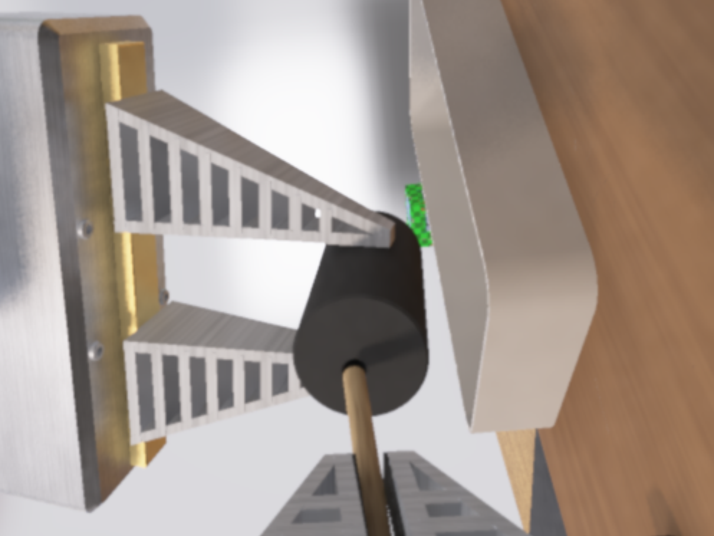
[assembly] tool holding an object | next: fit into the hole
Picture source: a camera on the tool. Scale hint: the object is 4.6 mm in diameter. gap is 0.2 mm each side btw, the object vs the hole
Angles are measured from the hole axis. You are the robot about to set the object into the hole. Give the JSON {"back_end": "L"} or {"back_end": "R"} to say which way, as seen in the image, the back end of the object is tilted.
{"back_end": "R"}

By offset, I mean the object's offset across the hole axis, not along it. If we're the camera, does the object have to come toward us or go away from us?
away from us

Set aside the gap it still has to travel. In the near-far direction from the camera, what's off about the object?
It's too near the camera.

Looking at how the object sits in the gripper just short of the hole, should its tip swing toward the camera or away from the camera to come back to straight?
Its tip should swing 6° away from the camera.
